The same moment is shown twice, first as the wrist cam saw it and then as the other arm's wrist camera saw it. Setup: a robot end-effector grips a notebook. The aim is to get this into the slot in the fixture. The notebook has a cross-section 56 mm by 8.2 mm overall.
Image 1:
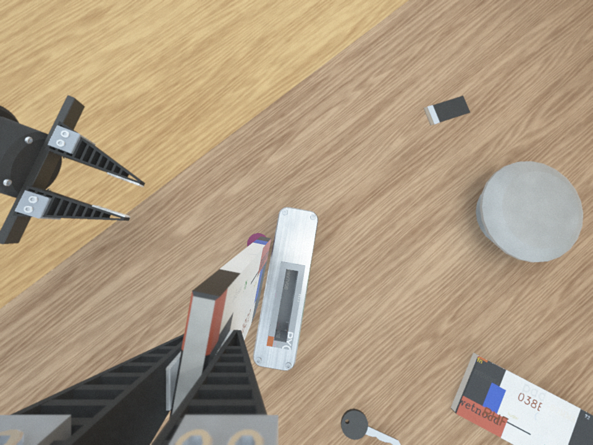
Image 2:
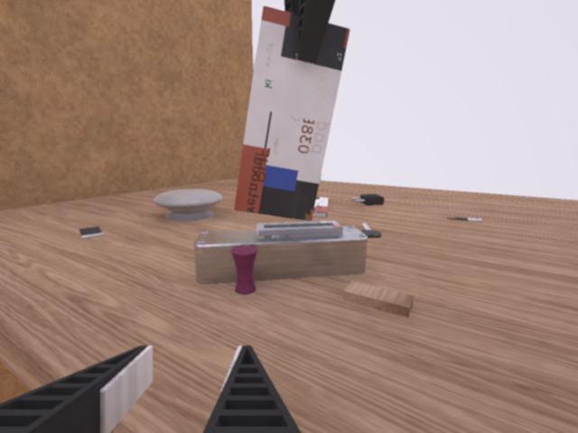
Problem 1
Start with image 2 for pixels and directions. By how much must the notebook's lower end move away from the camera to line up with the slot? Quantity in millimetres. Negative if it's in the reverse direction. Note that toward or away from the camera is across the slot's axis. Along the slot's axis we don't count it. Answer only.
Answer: 28.8
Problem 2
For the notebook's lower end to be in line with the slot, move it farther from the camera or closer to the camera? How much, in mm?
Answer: Farther, 28.8 mm
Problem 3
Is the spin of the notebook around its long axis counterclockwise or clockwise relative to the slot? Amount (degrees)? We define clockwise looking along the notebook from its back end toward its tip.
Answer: Clockwise, 1°
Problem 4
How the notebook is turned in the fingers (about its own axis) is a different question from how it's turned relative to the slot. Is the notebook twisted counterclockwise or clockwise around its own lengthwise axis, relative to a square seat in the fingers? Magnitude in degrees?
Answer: Clockwise, 11°
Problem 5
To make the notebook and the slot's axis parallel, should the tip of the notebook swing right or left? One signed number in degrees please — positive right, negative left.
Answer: 10
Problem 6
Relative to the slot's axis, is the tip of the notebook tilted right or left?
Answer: Left
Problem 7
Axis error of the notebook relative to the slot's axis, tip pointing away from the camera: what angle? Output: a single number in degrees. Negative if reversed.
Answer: -1
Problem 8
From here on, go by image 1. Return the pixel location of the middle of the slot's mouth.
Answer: (286, 305)
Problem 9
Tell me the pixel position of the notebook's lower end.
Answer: (259, 272)
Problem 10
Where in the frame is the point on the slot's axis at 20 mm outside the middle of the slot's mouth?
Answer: (285, 310)
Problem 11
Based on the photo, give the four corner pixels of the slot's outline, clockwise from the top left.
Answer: (286, 268), (298, 271), (286, 342), (273, 340)
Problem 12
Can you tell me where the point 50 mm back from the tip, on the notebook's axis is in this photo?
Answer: (246, 294)
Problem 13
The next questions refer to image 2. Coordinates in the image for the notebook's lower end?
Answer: (272, 215)
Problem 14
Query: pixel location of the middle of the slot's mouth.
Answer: (299, 225)
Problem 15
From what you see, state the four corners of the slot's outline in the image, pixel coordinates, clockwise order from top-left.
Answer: (263, 224), (331, 222), (334, 225), (264, 228)
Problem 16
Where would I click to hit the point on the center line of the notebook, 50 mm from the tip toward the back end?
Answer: (285, 144)
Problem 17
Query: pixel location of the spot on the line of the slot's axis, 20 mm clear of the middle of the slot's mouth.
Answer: (299, 201)
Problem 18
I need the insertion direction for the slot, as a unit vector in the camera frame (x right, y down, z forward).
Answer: [-0.01, 0.97, 0.24]
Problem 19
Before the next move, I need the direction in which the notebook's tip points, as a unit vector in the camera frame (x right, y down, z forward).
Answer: [-0.18, 0.96, 0.21]
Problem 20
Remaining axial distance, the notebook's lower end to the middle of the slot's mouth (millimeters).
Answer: 15.5 mm
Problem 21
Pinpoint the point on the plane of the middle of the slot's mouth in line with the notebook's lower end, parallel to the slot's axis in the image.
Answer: (273, 235)
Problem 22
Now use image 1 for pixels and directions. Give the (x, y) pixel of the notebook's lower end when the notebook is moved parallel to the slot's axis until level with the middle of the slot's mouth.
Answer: (261, 270)
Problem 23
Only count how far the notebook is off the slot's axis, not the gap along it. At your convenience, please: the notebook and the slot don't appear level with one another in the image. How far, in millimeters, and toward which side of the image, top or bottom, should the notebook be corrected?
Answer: Toward the bottom, 28.4 mm
